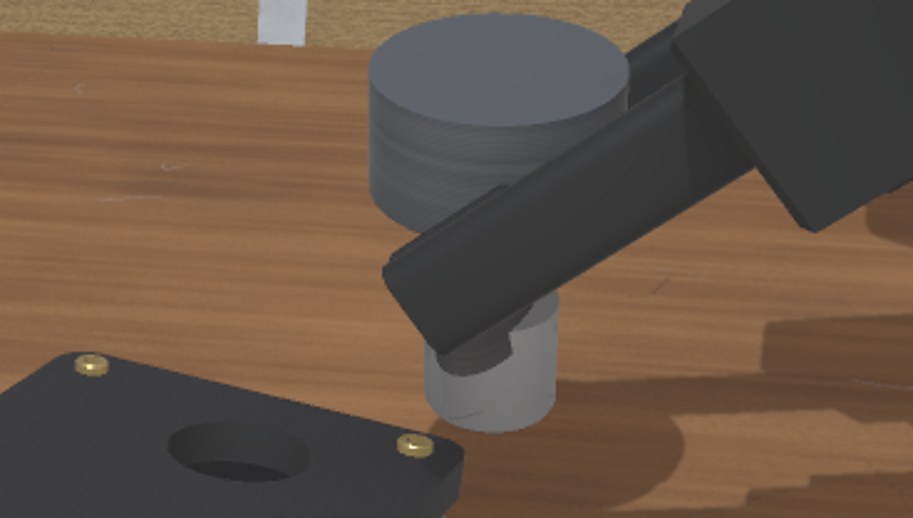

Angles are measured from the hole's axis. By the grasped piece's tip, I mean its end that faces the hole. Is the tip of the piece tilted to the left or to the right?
The tip is tilted to the right.
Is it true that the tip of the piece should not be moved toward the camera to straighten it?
No
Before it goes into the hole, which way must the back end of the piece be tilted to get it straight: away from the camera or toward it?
The back end must be tilted 12° away from the camera.
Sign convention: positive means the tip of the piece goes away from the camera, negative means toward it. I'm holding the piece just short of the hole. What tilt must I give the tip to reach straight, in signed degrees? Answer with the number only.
-12
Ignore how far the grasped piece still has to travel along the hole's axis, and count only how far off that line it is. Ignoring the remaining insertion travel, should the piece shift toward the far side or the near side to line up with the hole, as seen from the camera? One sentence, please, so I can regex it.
It should shift toward the near side.
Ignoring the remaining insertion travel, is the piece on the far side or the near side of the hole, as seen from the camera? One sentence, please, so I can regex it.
It is on the far side.
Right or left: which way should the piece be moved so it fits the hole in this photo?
left
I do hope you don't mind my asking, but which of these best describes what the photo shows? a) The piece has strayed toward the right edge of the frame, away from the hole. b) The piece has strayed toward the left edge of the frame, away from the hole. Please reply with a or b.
a
